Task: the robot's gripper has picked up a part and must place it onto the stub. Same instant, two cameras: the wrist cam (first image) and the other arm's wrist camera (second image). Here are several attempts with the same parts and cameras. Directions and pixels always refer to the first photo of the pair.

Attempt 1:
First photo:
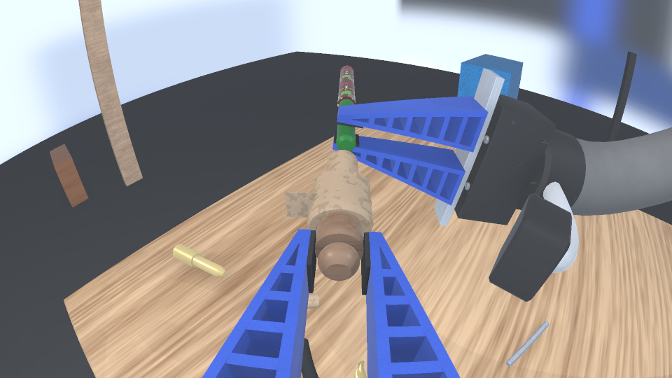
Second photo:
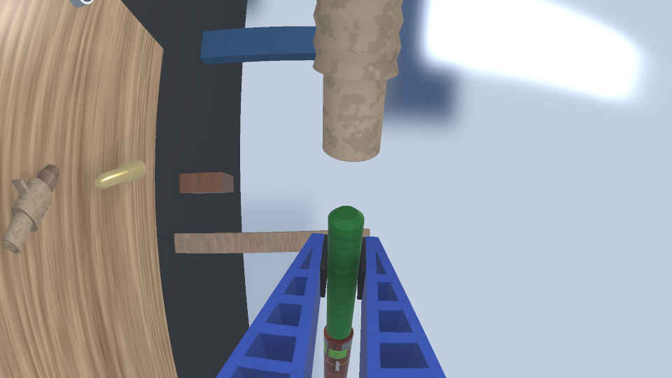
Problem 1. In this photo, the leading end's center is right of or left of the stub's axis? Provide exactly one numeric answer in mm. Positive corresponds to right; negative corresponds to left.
-1.6
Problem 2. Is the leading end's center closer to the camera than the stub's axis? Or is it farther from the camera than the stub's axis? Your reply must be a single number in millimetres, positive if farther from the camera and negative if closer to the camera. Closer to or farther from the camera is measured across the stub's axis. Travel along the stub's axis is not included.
-0.4
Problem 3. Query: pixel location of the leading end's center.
(342, 163)
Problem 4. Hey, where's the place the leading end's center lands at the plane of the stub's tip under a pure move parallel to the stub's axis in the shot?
(343, 144)

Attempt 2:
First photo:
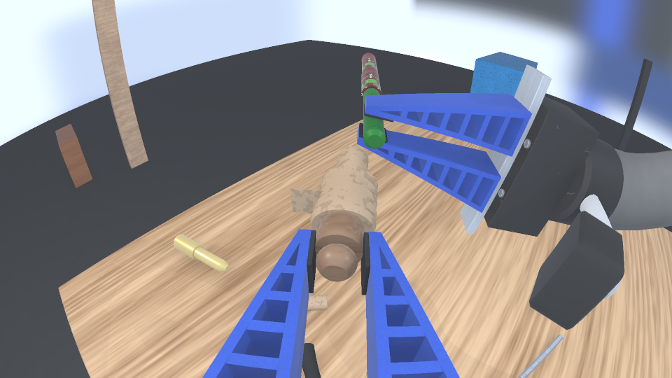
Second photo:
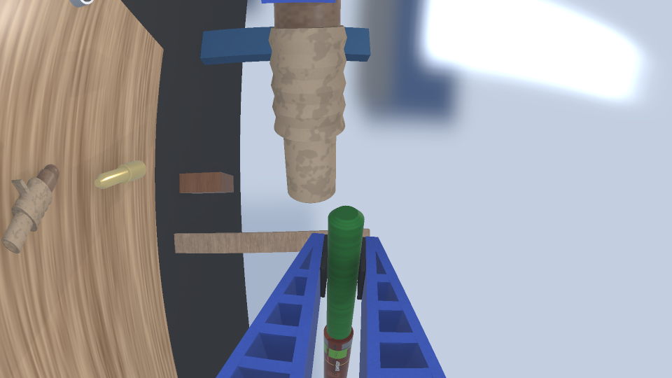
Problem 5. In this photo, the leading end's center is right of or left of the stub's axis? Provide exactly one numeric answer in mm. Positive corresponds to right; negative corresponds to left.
-10.2
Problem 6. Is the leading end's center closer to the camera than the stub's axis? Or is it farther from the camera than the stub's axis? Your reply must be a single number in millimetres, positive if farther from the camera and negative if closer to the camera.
9.2
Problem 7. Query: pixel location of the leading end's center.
(353, 159)
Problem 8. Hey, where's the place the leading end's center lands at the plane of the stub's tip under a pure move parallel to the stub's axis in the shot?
(353, 157)

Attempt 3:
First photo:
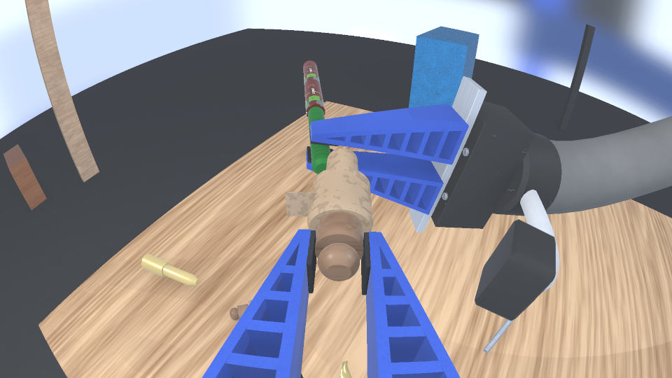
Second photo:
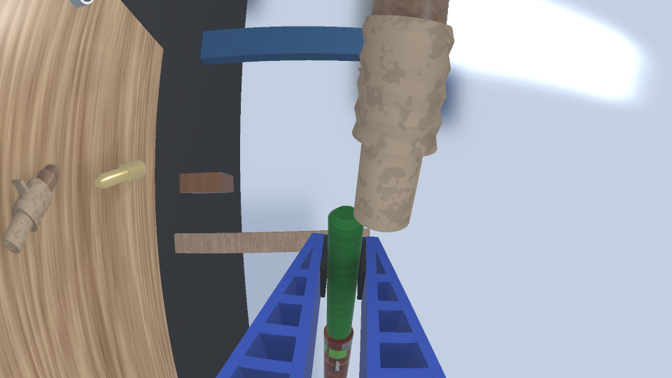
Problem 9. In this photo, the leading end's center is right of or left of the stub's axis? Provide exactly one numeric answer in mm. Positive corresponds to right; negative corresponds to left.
10.4
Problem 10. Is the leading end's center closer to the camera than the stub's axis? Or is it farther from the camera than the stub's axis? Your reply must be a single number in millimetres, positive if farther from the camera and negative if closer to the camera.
-6.3
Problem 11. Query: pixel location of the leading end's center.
(342, 161)
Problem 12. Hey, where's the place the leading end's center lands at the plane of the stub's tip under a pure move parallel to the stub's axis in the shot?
(341, 155)
